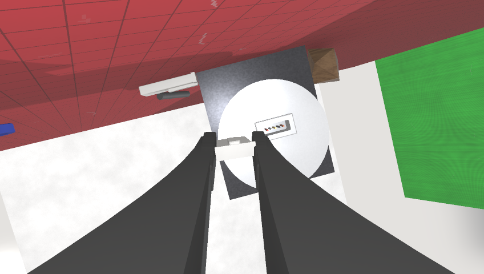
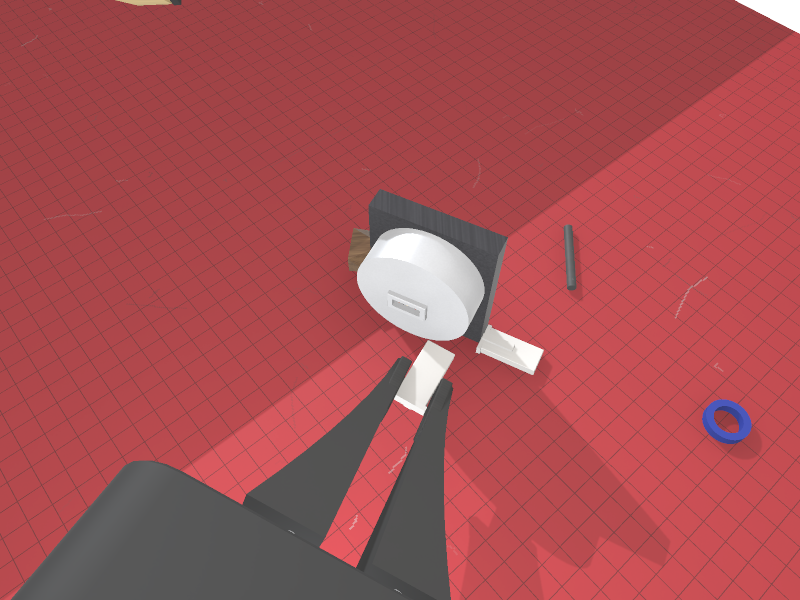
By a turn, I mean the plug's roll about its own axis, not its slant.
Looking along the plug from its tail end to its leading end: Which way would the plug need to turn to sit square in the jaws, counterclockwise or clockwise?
clockwise
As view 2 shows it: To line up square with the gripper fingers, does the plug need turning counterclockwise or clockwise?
clockwise
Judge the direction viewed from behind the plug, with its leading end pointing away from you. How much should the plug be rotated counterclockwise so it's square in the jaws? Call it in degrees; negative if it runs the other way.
-7
